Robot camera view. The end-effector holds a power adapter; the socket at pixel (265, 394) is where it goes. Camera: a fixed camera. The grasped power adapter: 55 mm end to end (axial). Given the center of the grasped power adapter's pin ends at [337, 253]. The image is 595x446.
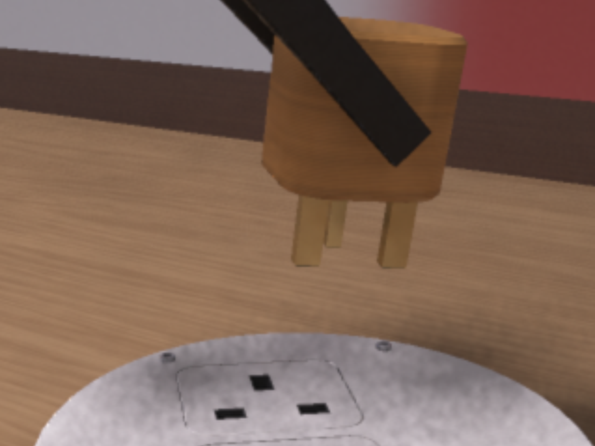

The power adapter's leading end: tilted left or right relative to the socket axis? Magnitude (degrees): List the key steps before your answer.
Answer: Leading end at [337, 253]
50 mm back along its center line: [367, 45]
If it were straight, that would be at [348, 45]
The difference has a component of 18.9 px right
At about 4.38 px/mm, that's 18.9 / 4.38 = 4.3 mm
Its top leans asin(4.3 / 50) = 5° that way, so its leading end points left
Answer: left, 5°

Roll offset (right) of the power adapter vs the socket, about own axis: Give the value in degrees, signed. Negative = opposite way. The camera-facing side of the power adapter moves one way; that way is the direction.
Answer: 3
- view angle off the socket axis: 63°
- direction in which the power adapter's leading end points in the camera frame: [-0.08, 0.90, 0.43]
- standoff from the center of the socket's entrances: 39.5 mm
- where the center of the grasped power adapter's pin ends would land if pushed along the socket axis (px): [329, 392]
